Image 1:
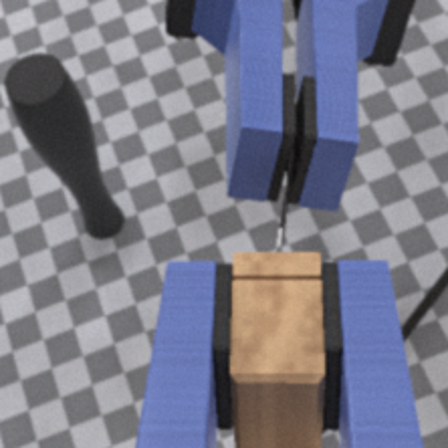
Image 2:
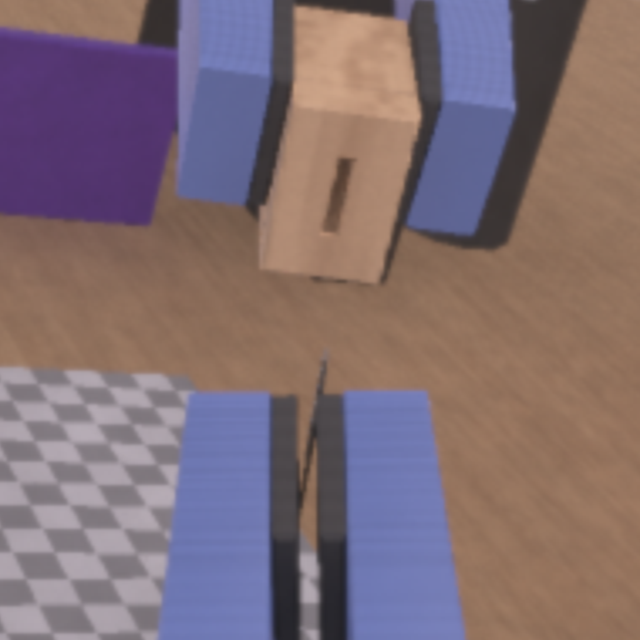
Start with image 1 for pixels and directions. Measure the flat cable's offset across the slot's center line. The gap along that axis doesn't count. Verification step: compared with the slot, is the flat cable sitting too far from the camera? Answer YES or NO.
YES
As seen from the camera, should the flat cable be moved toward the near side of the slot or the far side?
near
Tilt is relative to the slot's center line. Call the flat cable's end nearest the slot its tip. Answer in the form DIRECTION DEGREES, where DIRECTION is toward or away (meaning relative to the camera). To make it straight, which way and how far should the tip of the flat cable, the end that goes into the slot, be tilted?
toward 16
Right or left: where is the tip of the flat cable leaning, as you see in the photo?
left
